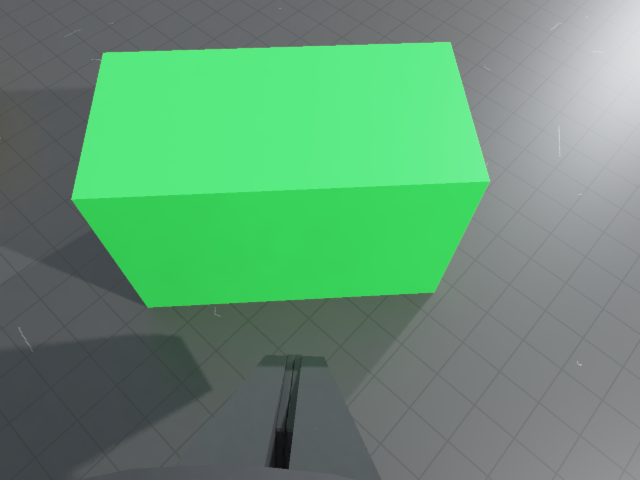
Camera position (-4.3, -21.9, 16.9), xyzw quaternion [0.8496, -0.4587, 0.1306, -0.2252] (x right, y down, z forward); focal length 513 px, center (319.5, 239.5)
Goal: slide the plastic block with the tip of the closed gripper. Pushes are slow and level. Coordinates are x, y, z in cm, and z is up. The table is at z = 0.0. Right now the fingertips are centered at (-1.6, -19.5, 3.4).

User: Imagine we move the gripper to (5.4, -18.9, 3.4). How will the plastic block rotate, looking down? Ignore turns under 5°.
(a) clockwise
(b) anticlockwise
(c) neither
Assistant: b

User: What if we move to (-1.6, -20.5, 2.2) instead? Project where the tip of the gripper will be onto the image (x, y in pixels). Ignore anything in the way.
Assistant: (323, 411)

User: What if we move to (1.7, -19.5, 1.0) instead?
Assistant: (353, 317)

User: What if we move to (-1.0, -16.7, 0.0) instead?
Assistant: (237, 348)
